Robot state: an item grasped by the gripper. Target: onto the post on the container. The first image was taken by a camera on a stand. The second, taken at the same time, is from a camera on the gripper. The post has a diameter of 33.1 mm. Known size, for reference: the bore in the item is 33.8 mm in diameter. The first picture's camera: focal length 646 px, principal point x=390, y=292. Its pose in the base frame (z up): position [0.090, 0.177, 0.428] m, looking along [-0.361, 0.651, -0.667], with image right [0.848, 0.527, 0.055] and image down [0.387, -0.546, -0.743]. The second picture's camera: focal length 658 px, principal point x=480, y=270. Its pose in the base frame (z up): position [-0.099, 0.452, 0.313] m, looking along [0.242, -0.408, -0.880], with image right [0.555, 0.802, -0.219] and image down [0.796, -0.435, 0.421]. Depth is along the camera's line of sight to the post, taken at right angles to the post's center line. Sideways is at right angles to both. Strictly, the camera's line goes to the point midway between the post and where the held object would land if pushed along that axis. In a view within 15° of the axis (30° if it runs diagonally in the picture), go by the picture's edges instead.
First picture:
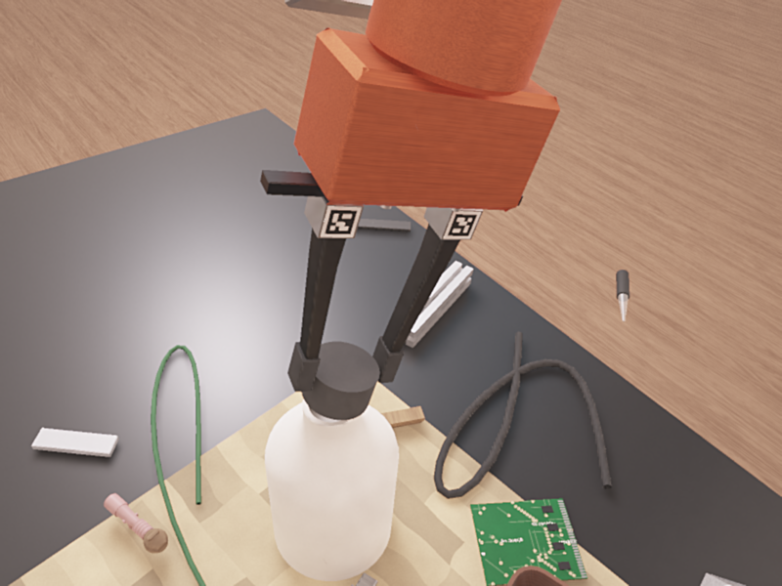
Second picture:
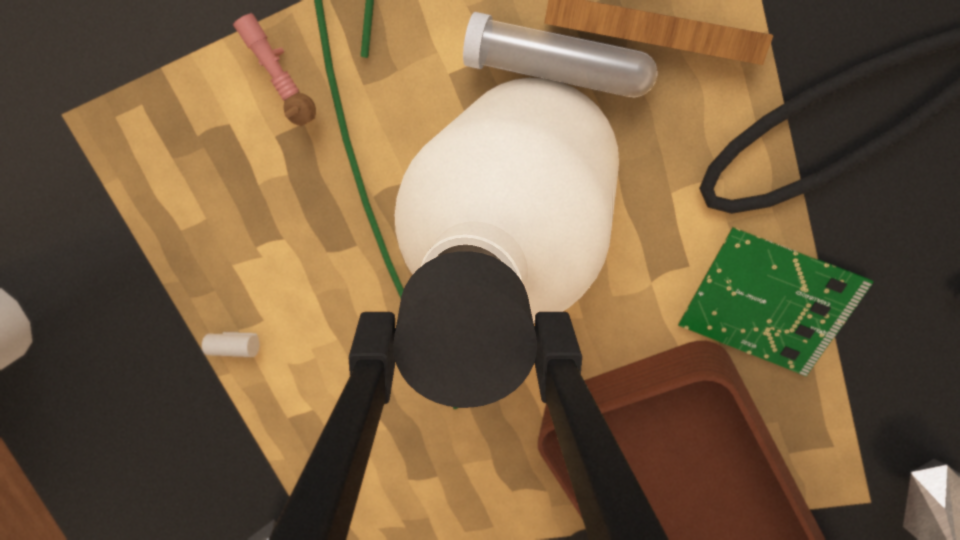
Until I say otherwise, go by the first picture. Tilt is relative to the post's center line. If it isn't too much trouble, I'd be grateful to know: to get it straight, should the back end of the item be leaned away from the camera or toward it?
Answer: Toward

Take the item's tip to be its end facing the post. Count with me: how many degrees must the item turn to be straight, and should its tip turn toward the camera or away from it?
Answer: 5 degrees, away from the camera.

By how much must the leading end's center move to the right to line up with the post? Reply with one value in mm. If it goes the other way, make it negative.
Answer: -2.1

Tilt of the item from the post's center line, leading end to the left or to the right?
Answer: Left

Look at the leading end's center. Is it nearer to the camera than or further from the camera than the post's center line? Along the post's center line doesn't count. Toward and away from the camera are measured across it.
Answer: Nearer

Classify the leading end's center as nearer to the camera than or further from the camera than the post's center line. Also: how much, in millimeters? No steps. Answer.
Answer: 2.6 mm nearer

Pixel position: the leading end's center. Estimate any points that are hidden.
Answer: x=335, y=394

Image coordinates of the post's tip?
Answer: x=331, y=402

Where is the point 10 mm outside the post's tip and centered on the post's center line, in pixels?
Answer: x=331, y=391

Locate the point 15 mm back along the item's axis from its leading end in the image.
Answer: x=341, y=374

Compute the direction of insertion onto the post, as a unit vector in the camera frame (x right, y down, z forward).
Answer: [-0.05, 0.74, 0.67]

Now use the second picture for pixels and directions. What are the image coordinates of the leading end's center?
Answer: x=464, y=310

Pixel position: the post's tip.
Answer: x=469, y=284

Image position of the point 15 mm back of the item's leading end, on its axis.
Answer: x=465, y=335

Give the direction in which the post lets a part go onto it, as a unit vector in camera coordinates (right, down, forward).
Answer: [0.22, -0.42, 0.88]

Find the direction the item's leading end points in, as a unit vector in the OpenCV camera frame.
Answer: [-0.03, -0.42, 0.91]

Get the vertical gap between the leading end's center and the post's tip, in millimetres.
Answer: 10.7

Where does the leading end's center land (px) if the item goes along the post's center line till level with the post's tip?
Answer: x=472, y=294

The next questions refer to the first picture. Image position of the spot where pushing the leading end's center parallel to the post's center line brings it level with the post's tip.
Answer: x=335, y=406

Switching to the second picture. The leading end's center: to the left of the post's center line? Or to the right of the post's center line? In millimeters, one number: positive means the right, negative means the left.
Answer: +2.3

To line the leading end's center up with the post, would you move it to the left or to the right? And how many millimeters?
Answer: 2.3 mm left
